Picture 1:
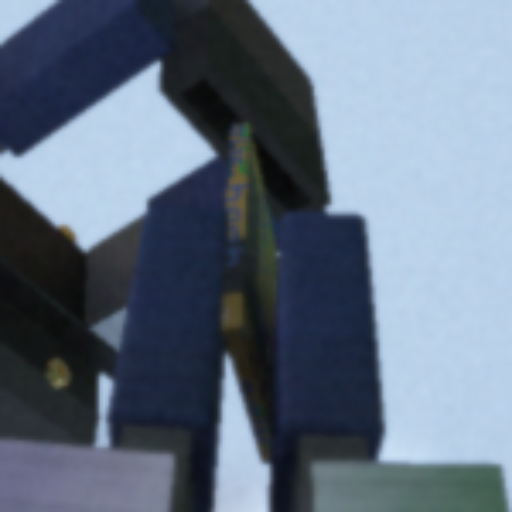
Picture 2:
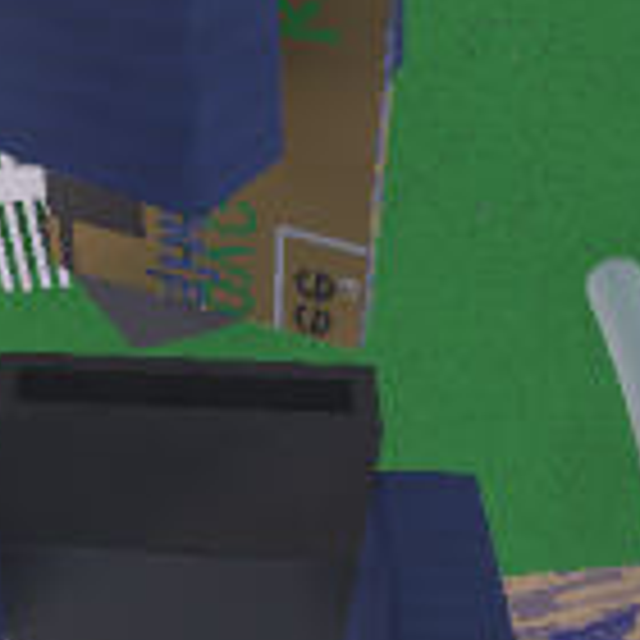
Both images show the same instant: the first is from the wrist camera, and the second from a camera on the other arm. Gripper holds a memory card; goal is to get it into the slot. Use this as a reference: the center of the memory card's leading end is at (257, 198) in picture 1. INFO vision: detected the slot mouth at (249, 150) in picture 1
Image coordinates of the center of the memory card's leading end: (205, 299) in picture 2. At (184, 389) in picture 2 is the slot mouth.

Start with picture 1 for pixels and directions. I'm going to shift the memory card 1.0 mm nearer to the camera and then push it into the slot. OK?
Not yet. Tilt the memory card's rear end 3.1 degrees to the right, pivoting on its leading end. Turn it 24.1 degrees anticlockwise, as seen from its rear end. Then make that move, and slide it straight in.
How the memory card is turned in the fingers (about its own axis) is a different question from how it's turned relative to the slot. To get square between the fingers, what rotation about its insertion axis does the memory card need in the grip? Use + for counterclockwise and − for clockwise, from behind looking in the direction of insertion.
-11.8°
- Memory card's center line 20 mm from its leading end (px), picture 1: (254, 315)
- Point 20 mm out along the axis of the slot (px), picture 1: (256, 257)
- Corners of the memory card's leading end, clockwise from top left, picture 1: (231, 124), (248, 122), (280, 263), (264, 265)
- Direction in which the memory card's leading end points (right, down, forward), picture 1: [0.05, -0.64, 0.77]
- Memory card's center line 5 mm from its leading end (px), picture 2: (204, 242)
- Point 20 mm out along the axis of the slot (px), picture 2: (193, 158)
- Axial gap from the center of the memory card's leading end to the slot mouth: 8.5 mm
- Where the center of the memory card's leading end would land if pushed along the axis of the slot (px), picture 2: (200, 390)
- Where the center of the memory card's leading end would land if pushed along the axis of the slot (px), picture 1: (254, 156)
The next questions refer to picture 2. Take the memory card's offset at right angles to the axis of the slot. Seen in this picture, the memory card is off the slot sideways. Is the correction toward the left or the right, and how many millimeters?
Toward the left, 1.2 mm
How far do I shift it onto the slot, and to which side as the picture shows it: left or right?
1.2 mm to the left
